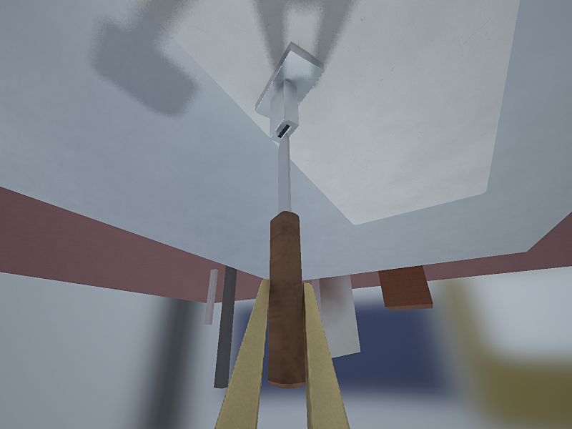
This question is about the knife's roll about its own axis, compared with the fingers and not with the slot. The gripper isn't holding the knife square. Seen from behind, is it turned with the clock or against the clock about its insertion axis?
It's turned with the clock.

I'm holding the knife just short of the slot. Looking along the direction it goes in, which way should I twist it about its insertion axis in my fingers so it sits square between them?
Counterclockwise

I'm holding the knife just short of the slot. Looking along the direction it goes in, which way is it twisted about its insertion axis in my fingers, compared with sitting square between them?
Clockwise
